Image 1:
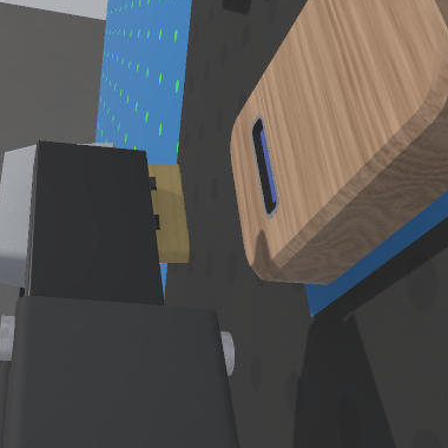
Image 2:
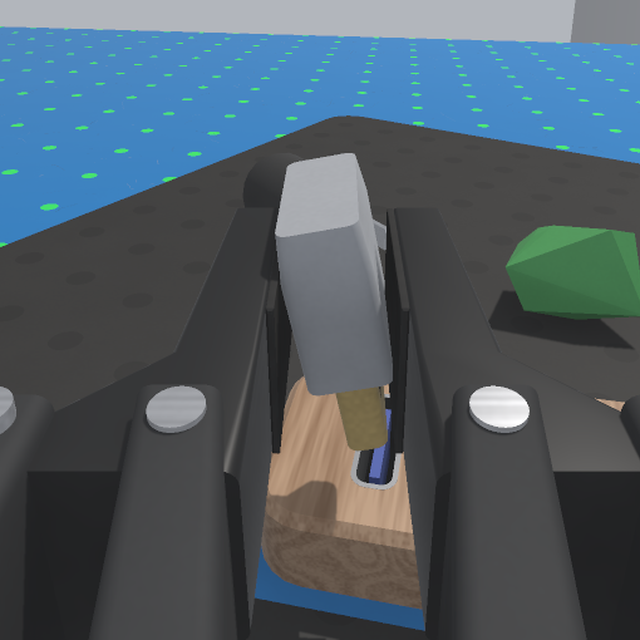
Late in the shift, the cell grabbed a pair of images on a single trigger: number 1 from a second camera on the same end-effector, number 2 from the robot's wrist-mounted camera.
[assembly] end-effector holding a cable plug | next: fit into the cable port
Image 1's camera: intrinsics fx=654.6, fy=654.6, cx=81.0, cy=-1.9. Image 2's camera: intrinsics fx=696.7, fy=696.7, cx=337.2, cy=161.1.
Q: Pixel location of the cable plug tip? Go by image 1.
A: (183, 210)
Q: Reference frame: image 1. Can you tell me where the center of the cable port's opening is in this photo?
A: (263, 164)
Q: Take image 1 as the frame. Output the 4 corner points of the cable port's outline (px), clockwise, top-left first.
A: (260, 114), (278, 204), (267, 217), (251, 129)
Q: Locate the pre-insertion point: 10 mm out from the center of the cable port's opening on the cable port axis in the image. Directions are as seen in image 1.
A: (213, 160)
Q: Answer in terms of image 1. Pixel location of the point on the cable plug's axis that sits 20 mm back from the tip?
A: (74, 212)
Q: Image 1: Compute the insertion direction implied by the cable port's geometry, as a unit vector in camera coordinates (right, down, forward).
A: [0.99, 0.11, 0.09]
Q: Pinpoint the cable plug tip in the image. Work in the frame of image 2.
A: (366, 401)
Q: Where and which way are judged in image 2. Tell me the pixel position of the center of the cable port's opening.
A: (380, 437)
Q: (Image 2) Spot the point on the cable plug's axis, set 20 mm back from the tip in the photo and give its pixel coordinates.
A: (339, 281)
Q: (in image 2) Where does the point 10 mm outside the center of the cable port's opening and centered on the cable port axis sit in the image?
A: (382, 389)
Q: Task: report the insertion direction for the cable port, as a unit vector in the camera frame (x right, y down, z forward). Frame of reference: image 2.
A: [0.00, 0.92, 0.40]
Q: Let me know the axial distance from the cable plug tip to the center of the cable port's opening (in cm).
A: 1.7
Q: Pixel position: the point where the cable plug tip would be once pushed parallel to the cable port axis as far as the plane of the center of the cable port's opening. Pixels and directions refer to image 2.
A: (364, 486)
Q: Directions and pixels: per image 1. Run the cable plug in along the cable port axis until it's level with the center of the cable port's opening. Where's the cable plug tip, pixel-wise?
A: (271, 217)
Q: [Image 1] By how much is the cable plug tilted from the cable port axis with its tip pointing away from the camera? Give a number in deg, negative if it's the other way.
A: -10
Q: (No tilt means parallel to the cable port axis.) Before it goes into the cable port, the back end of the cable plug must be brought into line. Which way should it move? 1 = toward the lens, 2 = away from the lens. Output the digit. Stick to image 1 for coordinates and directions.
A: 1
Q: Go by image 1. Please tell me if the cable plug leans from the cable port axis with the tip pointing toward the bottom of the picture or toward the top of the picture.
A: up
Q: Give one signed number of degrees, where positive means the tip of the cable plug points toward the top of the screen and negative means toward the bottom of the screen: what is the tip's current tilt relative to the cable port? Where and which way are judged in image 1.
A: 5
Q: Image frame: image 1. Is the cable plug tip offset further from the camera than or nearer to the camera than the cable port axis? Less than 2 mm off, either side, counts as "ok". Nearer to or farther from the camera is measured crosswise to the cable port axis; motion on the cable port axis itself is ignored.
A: nearer
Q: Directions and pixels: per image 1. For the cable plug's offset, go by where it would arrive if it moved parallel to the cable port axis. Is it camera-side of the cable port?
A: Yes.
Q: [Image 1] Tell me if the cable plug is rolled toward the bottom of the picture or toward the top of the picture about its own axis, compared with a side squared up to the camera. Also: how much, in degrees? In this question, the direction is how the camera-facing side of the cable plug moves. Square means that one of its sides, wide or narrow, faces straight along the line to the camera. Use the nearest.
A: 35° up
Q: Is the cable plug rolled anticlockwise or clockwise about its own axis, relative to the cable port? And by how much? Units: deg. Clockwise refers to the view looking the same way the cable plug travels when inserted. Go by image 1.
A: 11° anticlockwise
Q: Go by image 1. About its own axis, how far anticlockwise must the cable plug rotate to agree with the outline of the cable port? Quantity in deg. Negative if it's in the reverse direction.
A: -11
